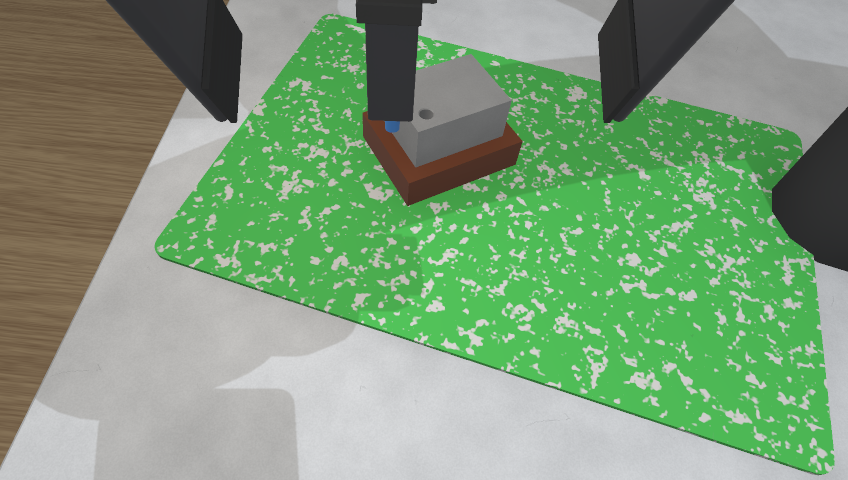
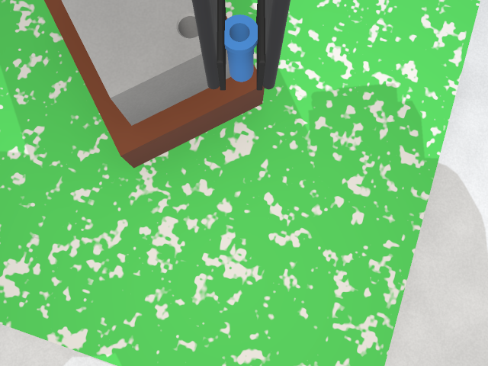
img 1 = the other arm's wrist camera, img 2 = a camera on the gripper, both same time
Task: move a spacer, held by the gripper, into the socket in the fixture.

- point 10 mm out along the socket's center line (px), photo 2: [185, 6]
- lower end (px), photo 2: [241, 70]
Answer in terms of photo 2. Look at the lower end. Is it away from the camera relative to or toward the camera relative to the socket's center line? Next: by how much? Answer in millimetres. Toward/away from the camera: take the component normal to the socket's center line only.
toward, 18.6 mm
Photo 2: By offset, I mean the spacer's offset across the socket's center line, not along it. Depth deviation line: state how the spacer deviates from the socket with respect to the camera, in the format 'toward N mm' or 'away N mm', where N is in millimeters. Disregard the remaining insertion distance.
toward 18.6 mm
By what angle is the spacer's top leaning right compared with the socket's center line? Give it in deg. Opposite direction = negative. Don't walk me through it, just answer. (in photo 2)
-1
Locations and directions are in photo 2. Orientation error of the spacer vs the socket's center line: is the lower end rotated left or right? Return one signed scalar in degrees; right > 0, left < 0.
1
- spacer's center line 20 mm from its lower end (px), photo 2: [239, 33]
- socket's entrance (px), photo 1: [426, 113]
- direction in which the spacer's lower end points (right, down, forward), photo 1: [-0.06, 0.57, 0.82]
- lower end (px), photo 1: [392, 127]
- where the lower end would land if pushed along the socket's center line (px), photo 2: [241, 77]
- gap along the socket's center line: 4.8 mm
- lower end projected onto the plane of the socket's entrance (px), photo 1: [392, 134]
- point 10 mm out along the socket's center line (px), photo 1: [427, 98]
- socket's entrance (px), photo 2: [189, 25]
